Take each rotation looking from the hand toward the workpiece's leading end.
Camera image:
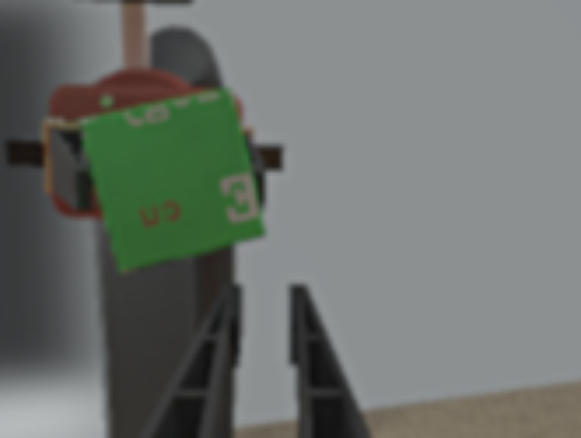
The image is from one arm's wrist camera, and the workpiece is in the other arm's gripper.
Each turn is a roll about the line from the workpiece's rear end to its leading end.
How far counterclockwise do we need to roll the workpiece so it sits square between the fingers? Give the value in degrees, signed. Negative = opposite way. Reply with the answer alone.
14
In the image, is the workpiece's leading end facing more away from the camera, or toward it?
Toward
